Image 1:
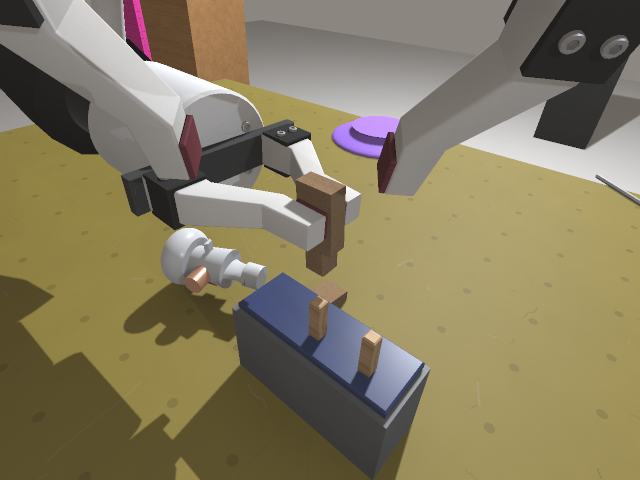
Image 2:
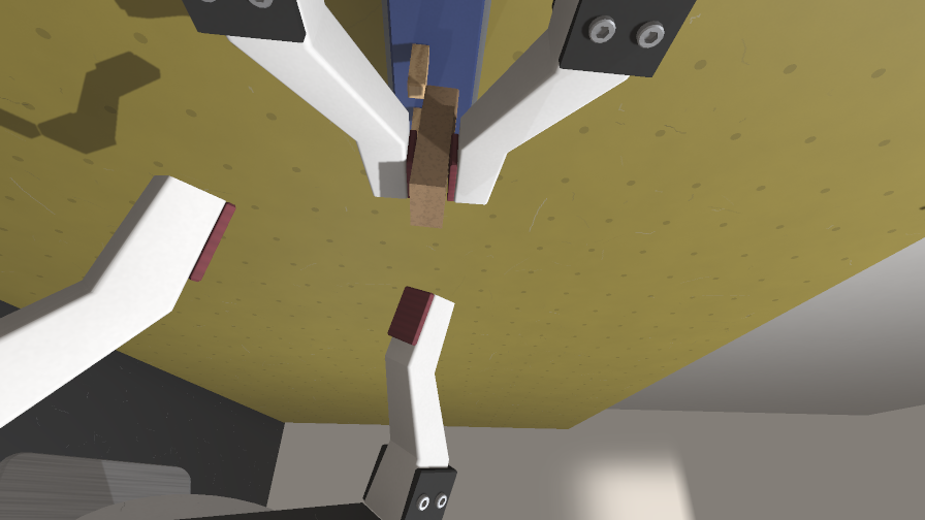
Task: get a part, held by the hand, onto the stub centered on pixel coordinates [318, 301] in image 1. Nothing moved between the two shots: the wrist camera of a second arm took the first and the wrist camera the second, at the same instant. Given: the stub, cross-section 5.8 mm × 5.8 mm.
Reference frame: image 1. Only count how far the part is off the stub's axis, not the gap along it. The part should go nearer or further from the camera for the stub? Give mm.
Nearer, 10.7 mm.
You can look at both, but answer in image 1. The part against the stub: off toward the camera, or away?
away
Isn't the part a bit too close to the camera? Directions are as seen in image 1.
No
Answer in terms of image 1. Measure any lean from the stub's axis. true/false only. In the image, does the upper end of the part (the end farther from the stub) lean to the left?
true
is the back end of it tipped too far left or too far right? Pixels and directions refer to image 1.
left
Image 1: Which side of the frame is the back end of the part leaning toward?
Left
